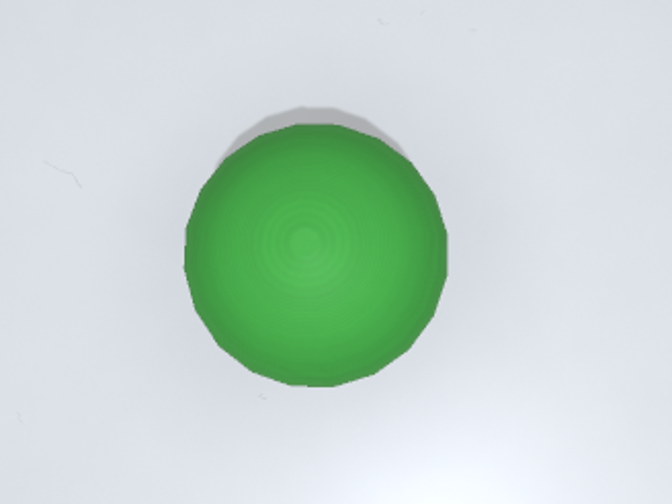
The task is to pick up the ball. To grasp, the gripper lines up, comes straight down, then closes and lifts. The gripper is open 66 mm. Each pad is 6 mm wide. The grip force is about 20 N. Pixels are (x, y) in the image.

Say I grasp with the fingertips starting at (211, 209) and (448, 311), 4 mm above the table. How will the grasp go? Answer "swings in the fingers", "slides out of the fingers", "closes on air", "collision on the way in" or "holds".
holds
